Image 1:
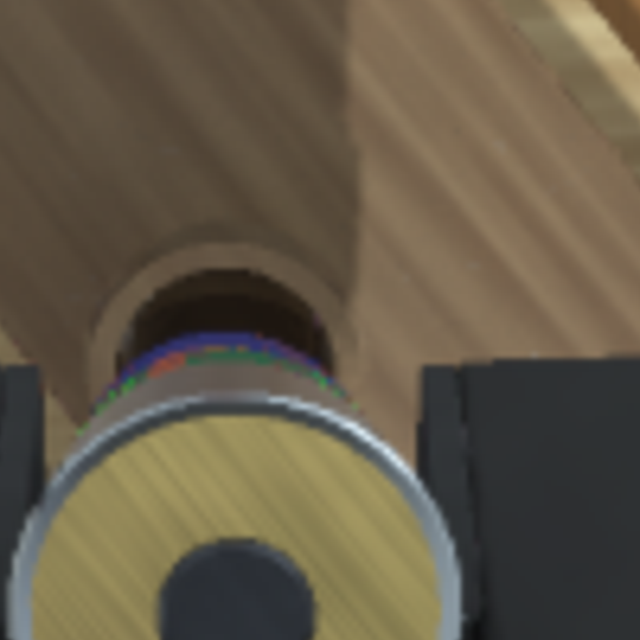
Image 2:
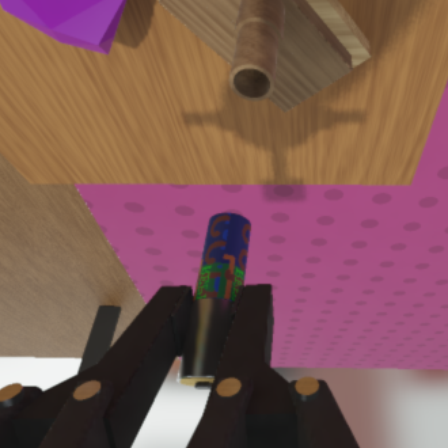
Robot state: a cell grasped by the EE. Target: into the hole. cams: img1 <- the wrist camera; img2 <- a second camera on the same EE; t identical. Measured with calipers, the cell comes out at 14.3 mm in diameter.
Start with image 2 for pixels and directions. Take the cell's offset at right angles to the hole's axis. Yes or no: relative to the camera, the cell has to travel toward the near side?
No
